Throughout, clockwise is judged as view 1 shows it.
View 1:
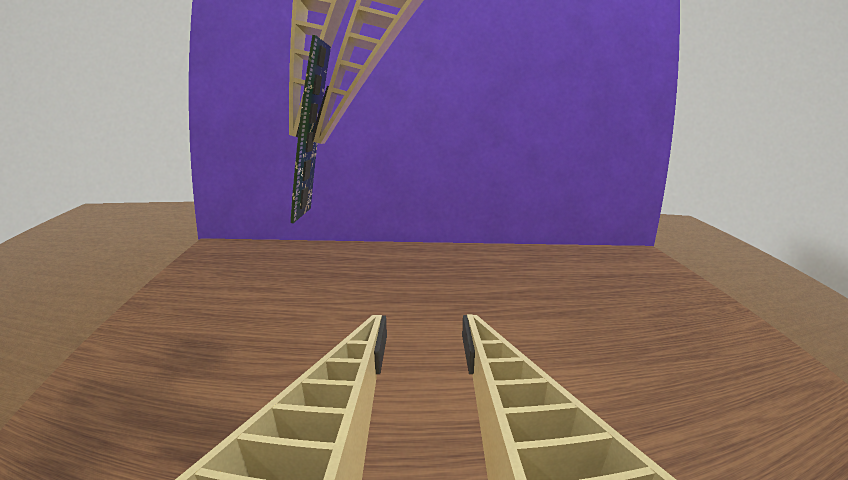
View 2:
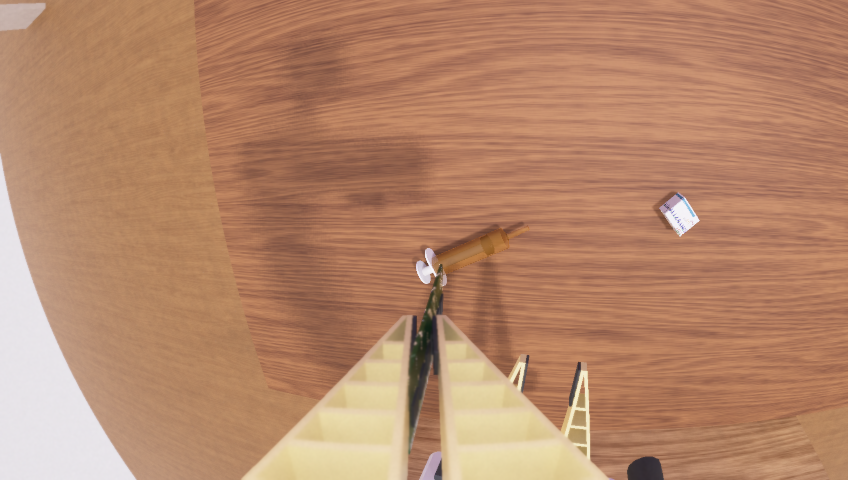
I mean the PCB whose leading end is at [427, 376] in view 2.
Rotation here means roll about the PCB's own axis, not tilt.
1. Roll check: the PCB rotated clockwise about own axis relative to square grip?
no
